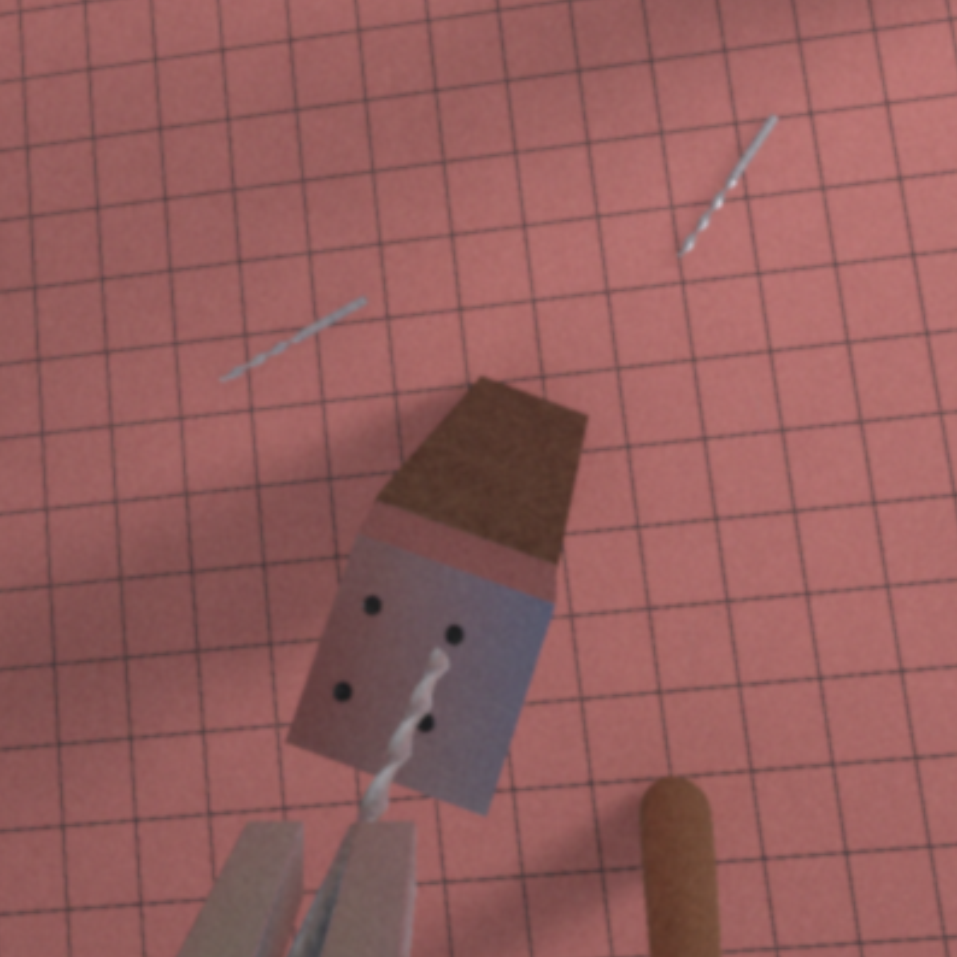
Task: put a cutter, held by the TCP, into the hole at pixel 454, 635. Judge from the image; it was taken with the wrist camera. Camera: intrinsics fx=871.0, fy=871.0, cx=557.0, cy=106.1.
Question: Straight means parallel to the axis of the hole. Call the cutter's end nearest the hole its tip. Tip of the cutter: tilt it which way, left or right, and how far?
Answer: 8° to the left
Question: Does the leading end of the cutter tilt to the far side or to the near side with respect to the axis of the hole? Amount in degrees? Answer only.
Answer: 11 deg to the near side
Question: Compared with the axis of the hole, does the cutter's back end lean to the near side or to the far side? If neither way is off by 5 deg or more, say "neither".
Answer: far side
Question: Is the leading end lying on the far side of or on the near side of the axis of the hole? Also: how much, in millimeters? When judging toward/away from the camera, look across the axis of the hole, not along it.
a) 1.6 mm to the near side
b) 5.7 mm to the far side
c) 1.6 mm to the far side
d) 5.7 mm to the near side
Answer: d
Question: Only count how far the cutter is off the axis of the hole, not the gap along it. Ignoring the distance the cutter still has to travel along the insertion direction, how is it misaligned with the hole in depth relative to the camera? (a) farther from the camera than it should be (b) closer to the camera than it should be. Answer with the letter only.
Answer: b
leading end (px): [441, 656]
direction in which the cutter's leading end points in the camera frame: [0.18, -0.07, 0.98]
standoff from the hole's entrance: 18.5 mm
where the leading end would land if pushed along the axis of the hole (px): [455, 602]
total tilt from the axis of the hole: 13 deg
